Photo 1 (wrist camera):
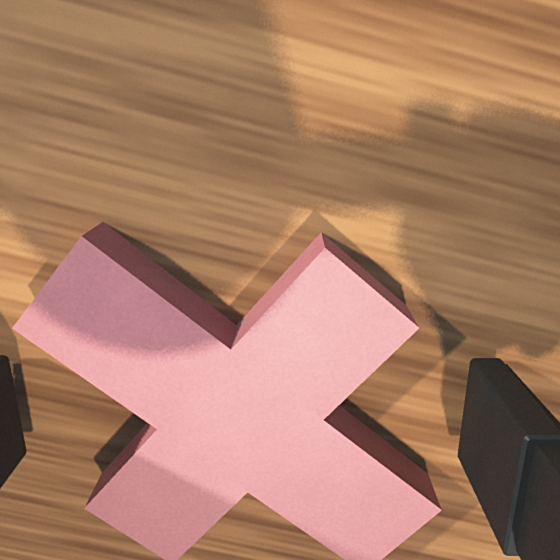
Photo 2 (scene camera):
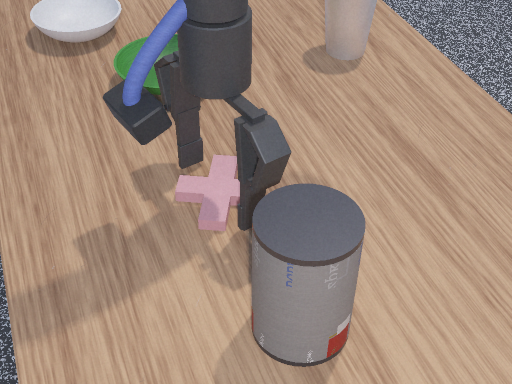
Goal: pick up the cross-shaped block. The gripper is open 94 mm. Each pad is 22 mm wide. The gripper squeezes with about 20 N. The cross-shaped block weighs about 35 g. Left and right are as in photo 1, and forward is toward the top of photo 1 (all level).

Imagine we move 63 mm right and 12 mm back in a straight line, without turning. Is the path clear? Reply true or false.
false
